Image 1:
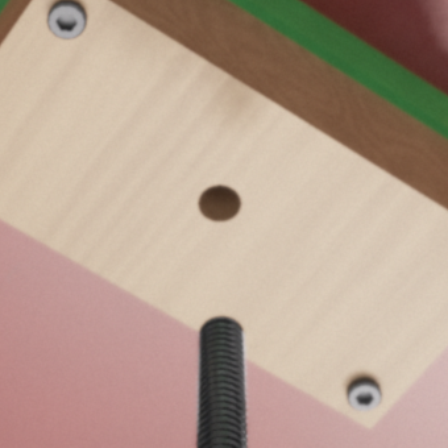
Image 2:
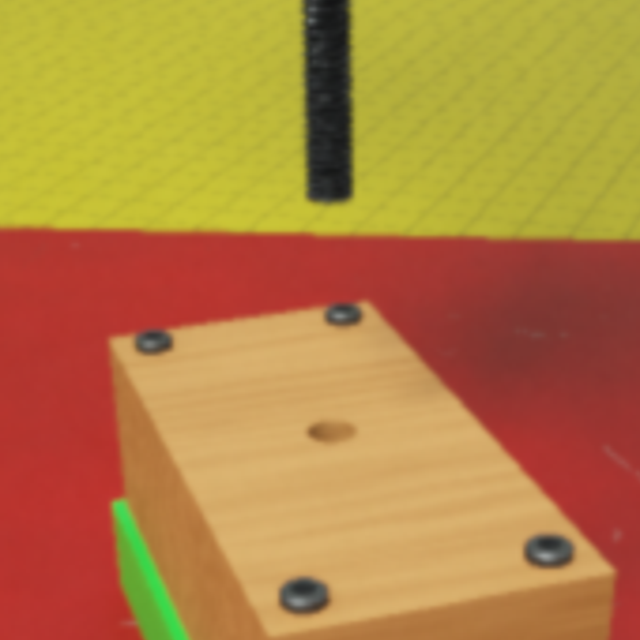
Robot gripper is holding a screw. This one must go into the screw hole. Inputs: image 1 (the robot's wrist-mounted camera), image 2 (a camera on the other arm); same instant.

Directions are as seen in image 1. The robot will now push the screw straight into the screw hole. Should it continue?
Yes. It's lined up and straight, so slide it straight in.
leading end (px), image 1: (221, 333)
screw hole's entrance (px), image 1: (219, 203)
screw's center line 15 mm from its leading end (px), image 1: (221, 417)
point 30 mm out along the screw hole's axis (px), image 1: (221, 334)
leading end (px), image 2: (329, 197)
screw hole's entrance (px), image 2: (332, 431)
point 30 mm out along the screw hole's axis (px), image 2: (327, 198)
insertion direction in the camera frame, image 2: [0.03, 0.80, 0.59]
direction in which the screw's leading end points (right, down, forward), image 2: [0.03, 0.81, 0.58]
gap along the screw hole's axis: 30.1 mm
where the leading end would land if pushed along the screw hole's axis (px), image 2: (333, 431)
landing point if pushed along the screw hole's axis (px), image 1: (220, 202)
